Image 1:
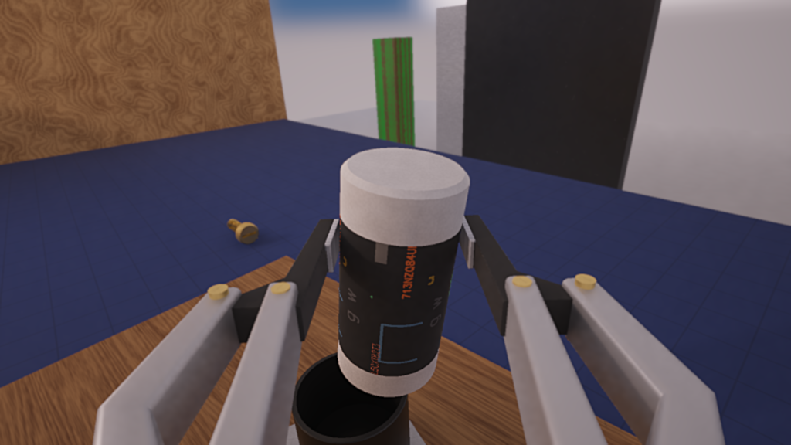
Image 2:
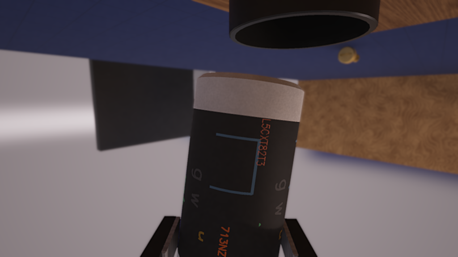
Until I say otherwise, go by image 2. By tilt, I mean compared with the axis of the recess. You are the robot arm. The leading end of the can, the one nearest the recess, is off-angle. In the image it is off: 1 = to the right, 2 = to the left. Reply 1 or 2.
1

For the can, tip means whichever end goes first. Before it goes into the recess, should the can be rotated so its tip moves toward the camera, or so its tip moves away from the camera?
It should be rotated so its tip moves toward the camera.

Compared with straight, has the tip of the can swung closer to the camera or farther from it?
farther

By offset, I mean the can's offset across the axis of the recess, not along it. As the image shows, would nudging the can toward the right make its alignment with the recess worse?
No

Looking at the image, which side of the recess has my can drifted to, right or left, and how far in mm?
Left, 18.0 mm

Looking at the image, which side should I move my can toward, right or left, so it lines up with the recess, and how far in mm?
Right, 18.0 mm
